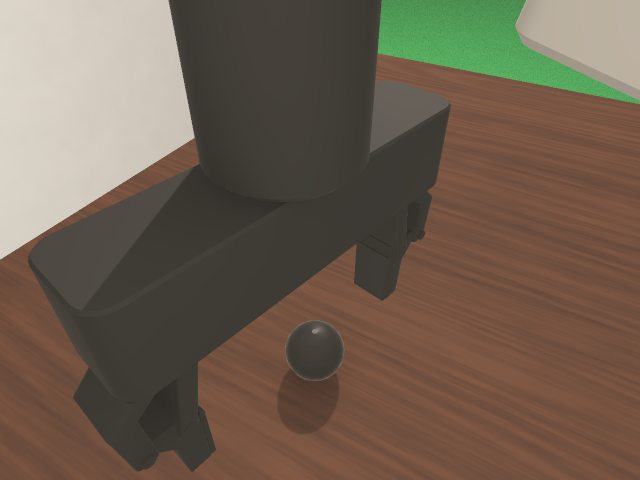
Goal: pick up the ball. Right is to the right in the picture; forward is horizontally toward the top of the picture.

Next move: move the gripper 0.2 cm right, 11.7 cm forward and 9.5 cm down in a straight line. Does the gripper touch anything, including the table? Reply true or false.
false
